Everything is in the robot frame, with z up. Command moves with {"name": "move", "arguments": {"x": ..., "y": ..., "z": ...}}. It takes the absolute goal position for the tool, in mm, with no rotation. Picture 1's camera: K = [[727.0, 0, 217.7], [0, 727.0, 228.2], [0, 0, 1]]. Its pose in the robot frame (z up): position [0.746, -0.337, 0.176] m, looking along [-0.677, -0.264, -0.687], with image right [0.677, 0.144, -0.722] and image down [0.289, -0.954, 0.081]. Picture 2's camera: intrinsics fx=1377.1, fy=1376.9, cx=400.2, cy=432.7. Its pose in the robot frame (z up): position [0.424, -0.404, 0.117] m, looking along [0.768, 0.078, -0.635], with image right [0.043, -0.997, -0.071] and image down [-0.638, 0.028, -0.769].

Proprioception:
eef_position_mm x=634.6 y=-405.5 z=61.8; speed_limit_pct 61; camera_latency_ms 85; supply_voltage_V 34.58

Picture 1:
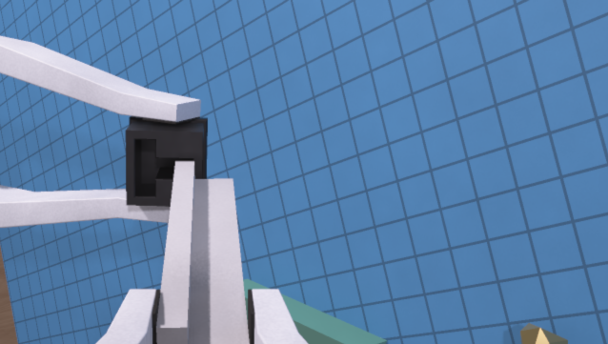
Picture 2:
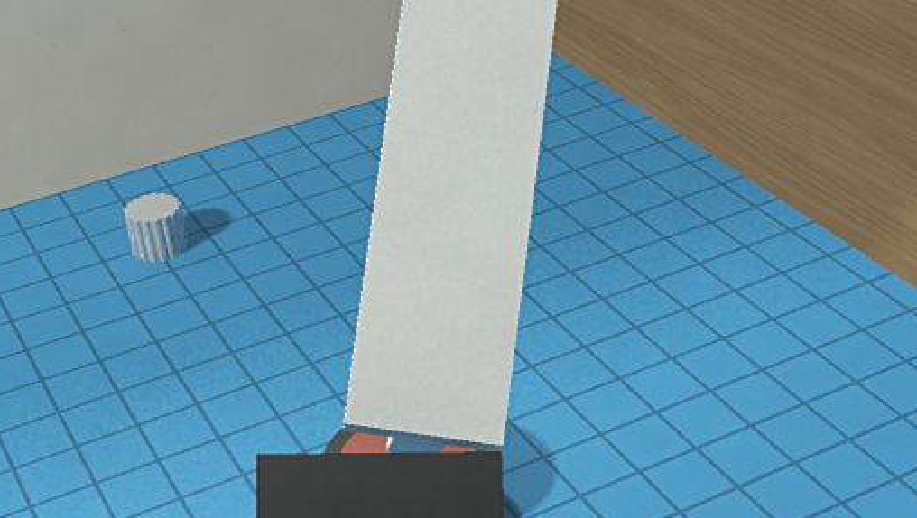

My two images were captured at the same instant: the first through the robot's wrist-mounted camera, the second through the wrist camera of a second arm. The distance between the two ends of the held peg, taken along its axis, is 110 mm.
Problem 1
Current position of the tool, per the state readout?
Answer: x=634.6 y=-405.5 z=61.8
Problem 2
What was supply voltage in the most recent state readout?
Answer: 34.58 V
